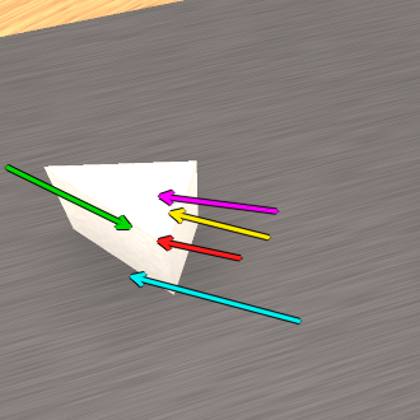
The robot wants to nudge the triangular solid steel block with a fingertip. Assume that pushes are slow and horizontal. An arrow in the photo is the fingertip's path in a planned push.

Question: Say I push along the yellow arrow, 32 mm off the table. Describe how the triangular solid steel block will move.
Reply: It slides along with almost no turn.

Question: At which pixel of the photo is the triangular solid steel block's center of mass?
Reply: (142, 221)

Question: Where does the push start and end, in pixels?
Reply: From (268, 237) to (171, 213)
